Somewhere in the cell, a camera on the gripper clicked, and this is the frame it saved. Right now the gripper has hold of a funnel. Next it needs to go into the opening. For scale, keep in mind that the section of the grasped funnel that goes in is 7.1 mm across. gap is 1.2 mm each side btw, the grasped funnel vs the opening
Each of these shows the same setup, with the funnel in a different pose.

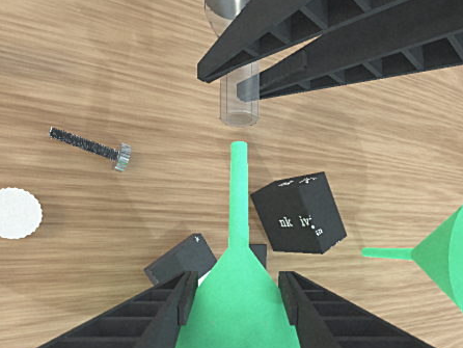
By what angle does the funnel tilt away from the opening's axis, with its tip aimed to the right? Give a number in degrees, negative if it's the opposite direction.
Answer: 0

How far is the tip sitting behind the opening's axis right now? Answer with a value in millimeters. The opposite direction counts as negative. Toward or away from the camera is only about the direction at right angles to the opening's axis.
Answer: 0.0

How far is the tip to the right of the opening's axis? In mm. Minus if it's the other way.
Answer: 0.0
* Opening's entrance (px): [239, 119]
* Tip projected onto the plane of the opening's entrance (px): [239, 119]
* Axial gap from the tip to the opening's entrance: 9.1 mm

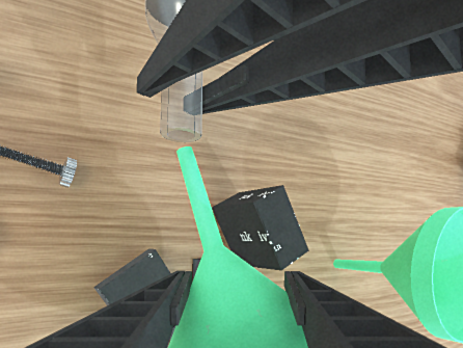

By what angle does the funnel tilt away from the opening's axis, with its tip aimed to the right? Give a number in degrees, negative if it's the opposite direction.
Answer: -17

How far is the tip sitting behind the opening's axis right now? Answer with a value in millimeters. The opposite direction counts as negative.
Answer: +5.0

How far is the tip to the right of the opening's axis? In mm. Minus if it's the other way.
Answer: +1.3
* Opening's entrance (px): [181, 135]
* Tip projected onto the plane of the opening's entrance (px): [184, 141]
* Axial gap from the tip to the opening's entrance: 3.3 mm

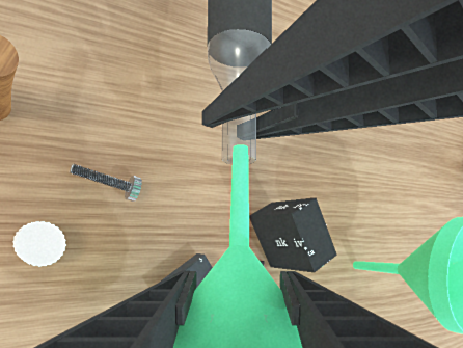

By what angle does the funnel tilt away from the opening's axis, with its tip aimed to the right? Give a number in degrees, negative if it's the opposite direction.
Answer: 0

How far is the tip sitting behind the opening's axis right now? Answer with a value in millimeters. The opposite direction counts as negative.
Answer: -16.4

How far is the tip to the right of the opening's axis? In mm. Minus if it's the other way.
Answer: +0.6
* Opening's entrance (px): [238, 160]
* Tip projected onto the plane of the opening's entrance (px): [240, 146]
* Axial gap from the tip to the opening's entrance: 0.4 mm

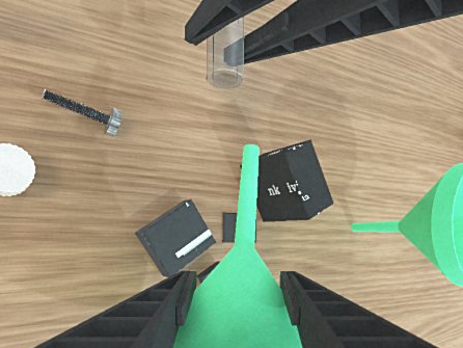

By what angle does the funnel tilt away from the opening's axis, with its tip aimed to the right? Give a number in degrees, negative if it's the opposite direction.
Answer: +4

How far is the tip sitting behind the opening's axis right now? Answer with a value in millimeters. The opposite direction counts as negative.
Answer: -0.4

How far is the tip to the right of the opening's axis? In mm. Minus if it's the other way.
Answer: +9.9
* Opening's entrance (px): [225, 79]
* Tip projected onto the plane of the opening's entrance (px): [251, 79]
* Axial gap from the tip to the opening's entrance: 26.3 mm

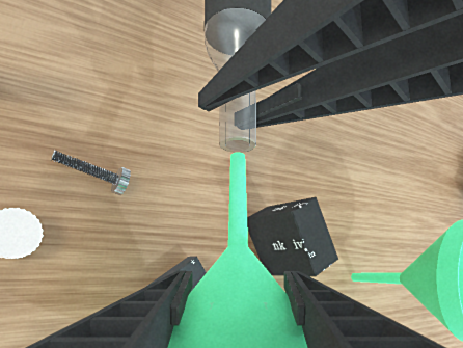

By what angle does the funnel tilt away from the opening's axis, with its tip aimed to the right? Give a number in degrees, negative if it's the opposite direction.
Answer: 0

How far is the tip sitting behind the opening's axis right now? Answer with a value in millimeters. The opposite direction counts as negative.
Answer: +3.0

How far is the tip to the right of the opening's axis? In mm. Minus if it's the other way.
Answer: +0.1
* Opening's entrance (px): [237, 145]
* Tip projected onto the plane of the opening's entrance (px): [237, 148]
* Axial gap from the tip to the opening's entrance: 3.0 mm

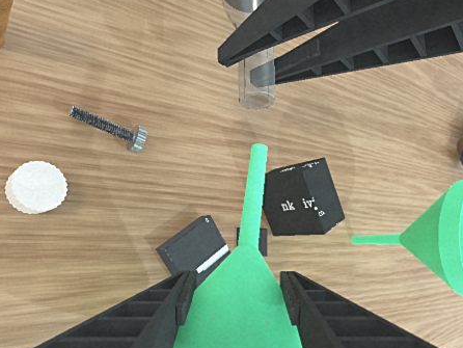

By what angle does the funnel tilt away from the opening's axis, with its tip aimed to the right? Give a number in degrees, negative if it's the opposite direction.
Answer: +8

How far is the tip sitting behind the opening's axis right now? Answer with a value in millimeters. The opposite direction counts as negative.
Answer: -6.5

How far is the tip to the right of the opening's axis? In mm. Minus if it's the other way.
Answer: +0.6
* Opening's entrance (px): [256, 101]
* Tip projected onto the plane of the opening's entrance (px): [258, 92]
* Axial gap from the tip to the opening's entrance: 21.1 mm

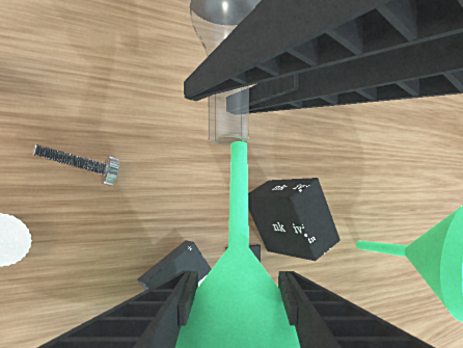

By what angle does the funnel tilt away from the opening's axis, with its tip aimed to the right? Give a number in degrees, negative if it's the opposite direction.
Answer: +1

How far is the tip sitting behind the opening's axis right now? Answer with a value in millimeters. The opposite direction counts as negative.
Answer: +3.1

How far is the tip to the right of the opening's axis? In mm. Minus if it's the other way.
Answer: +3.7
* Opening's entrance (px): [228, 140]
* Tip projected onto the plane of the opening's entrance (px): [239, 143]
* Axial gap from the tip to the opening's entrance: 0.4 mm

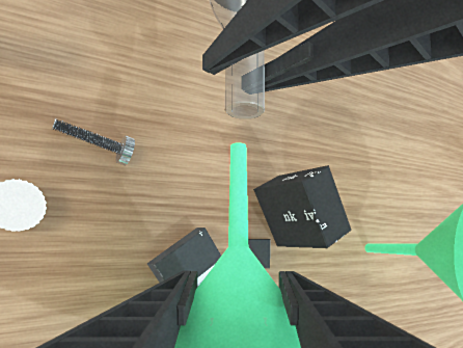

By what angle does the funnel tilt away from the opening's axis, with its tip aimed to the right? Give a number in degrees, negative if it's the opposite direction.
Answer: 0

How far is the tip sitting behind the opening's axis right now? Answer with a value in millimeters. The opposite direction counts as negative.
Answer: +3.0

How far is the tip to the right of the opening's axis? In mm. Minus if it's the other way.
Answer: -2.2
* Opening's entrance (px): [244, 111]
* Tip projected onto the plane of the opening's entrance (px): [238, 114]
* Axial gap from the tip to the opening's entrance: 11.7 mm
